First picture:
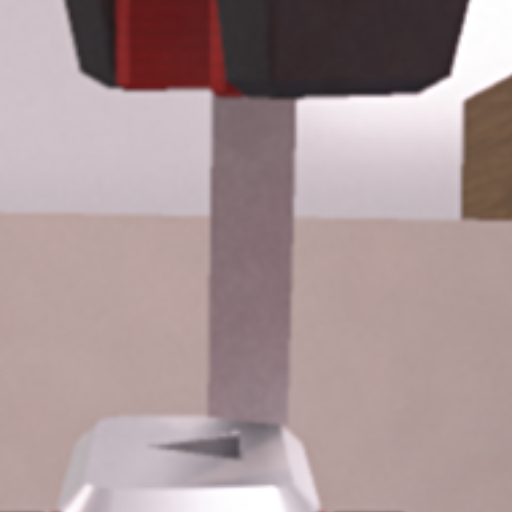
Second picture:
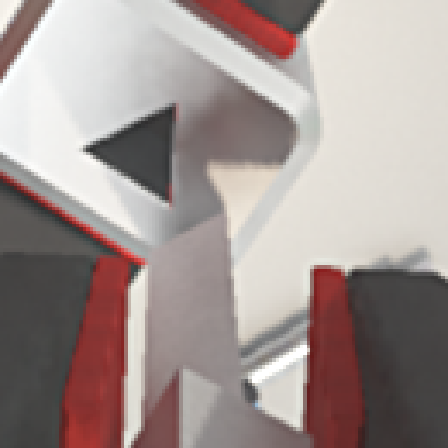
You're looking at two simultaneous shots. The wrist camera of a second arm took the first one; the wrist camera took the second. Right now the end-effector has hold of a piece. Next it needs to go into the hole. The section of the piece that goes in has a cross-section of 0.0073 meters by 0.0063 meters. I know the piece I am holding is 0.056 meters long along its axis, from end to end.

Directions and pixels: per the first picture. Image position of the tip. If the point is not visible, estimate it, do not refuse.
(258, 417)
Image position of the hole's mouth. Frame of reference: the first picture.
(208, 445)
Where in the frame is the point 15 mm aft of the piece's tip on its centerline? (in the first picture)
(262, 234)
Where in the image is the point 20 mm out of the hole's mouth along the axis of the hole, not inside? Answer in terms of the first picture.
(210, 184)
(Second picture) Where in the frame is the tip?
(200, 252)
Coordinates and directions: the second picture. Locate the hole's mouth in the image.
(141, 153)
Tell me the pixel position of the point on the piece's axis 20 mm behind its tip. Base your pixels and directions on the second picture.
(204, 346)
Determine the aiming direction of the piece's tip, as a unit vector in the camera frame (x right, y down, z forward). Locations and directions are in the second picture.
[-0.03, -0.32, 0.95]
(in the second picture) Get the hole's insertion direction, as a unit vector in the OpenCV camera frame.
[-0.01, -0.30, 0.95]
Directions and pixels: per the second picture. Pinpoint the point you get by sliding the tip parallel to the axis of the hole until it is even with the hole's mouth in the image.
(200, 251)
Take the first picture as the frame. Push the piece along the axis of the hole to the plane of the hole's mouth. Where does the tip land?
(257, 420)
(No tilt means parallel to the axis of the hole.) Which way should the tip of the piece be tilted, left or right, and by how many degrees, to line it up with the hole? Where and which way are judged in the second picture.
Right, 2 degrees
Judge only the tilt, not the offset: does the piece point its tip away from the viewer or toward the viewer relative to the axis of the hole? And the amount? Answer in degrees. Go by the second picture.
1 deg toward
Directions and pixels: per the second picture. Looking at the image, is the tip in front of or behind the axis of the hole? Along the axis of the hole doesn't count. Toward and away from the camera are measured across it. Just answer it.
Behind
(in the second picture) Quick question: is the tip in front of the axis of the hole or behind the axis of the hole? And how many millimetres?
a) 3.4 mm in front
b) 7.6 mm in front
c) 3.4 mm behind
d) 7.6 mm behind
d
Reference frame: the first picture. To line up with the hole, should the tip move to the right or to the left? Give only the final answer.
Left
